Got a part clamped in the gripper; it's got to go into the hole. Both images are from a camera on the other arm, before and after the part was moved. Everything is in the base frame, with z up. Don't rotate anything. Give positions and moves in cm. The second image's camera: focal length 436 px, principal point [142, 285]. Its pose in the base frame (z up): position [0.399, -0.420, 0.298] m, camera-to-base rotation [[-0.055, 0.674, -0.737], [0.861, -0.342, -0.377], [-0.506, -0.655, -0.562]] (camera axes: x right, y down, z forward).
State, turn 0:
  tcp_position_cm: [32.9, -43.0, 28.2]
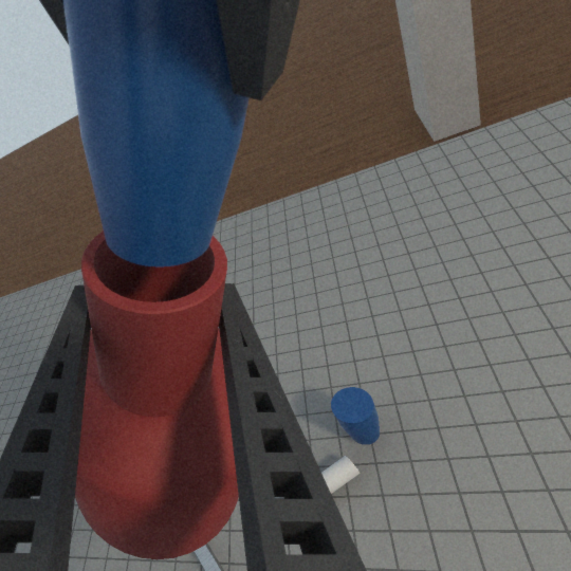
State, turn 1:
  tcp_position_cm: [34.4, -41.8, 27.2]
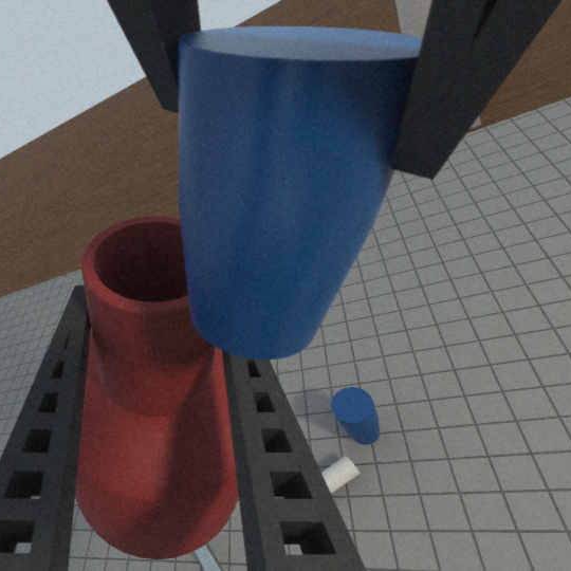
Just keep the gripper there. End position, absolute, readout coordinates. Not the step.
[34.4, -41.8, 27.2]
